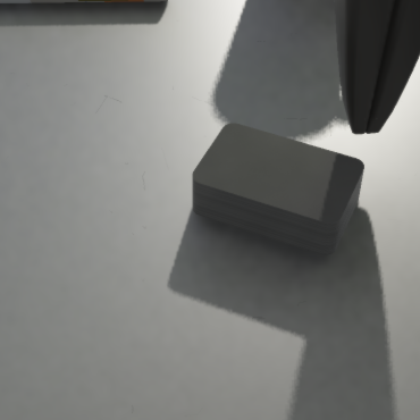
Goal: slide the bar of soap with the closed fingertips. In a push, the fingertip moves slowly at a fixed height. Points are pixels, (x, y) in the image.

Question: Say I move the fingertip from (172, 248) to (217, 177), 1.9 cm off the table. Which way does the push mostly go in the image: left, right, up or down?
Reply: up

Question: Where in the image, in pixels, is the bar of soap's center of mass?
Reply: (277, 186)

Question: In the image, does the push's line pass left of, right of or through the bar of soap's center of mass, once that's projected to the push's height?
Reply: Left of it

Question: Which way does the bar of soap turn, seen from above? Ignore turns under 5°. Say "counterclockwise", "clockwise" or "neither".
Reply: clockwise
